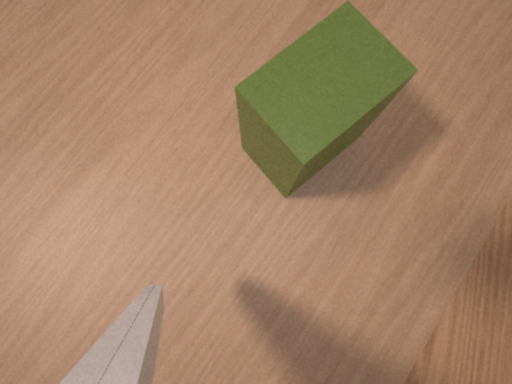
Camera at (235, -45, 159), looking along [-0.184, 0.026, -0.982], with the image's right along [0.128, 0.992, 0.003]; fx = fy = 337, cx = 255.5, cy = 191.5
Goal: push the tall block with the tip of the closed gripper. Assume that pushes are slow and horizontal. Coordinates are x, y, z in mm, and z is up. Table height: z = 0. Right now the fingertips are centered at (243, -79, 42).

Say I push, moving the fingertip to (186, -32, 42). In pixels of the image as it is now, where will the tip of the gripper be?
(274, 117)

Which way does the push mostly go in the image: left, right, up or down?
up

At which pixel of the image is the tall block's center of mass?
(311, 117)

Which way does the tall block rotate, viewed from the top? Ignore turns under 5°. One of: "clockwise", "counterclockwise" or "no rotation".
clockwise
